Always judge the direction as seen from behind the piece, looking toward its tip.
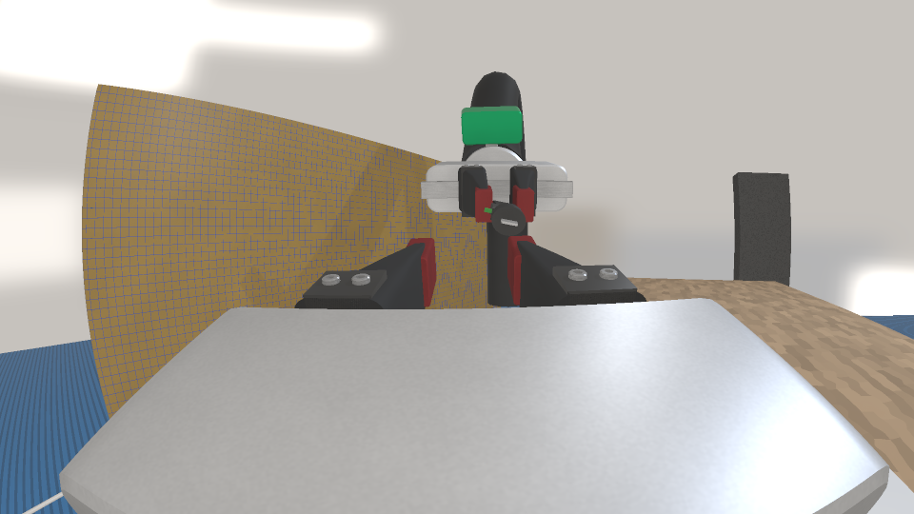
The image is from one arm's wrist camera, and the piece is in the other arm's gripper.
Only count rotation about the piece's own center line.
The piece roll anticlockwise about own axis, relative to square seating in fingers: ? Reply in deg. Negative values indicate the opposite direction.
11

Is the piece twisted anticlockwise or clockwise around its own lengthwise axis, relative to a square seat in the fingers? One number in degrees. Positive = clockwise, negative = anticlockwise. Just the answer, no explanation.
-11
